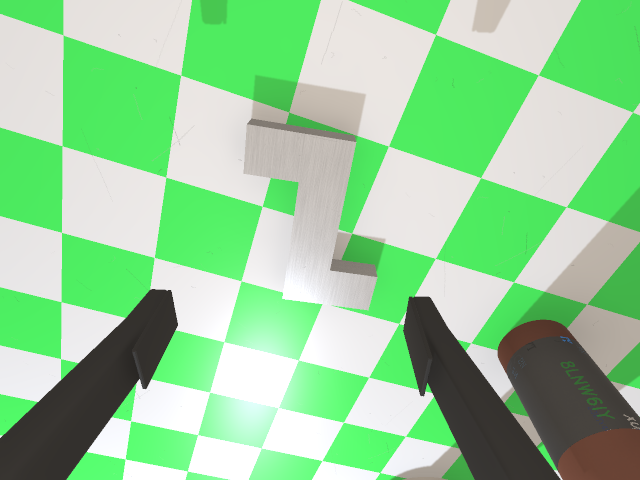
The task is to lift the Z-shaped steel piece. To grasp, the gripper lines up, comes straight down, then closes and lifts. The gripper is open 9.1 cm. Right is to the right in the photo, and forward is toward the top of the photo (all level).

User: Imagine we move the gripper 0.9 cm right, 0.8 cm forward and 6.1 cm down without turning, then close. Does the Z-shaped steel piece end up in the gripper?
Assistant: Yes

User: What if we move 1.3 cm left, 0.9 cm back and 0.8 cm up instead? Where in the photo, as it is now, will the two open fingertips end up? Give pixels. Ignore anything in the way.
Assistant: (138, 340) and (373, 346)

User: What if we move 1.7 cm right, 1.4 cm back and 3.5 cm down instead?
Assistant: (238, 286) and (423, 291)
